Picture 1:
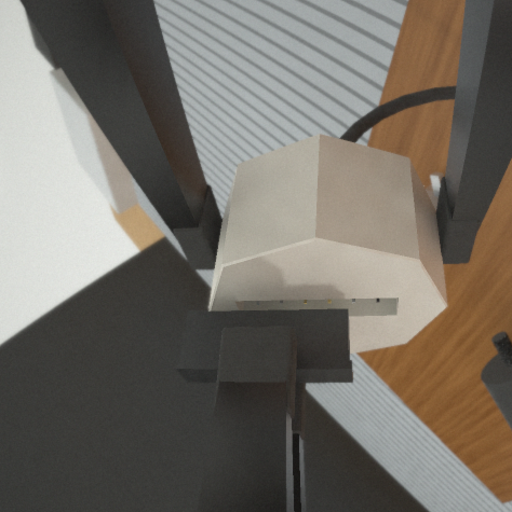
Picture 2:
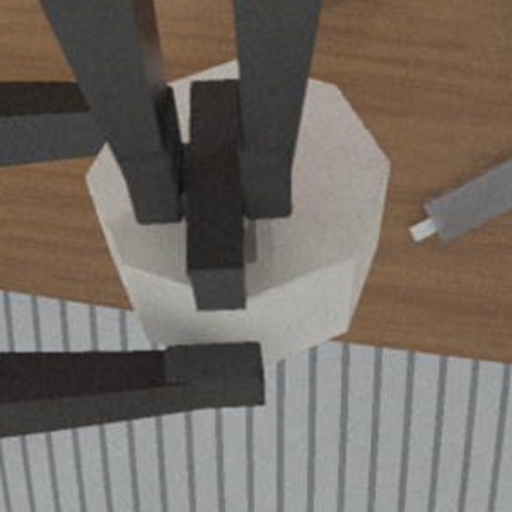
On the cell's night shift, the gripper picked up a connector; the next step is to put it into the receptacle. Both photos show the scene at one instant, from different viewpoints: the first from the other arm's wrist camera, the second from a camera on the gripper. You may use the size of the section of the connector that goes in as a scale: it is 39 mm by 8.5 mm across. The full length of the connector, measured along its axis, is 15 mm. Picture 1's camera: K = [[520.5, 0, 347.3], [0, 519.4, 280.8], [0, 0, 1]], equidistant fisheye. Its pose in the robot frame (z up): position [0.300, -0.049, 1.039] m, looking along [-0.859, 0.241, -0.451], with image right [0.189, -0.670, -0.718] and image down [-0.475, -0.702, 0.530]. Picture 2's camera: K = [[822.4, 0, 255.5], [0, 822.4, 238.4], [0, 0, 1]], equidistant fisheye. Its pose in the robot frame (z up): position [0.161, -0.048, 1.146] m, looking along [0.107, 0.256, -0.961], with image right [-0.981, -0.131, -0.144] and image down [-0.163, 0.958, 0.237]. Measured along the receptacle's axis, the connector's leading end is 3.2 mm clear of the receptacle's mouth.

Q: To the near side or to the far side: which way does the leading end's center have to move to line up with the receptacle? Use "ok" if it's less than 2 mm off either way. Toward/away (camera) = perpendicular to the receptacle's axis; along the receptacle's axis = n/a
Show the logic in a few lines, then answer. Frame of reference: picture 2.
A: Picture 2: leading end at (221, 217), receptacle at (230, 176)
Picture 1: leading end at (268, 317), receptacle at (317, 308)
Let g be the gap along the axis, d the offset away from picture 2's camera, and s the offset to the right in picture 2
s ≈ -2.7 mm
In picture 2 it looks -7.2 mm out along the axis: 0.61 g + 0.79 d + 0.01 s = -7.2
In picture 1 it looks 2.6 mm out along the axis: 0.88 g - 0.09 d + 0.46 s = 2.6
Solving: g = 3.2 mm, d = -11.5 mm
Answer: far side
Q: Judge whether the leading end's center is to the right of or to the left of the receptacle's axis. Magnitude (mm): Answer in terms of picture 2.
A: left, 2.7 mm
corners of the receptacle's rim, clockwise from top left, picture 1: (234, 301), (398, 297), (397, 315), (242, 318)
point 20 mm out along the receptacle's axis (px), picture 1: (315, 385)
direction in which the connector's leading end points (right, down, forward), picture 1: [0.00, -0.86, 0.52]
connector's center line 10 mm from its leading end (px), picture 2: (216, 184)
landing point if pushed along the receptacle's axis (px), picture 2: (222, 227)
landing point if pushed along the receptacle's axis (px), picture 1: (269, 306)
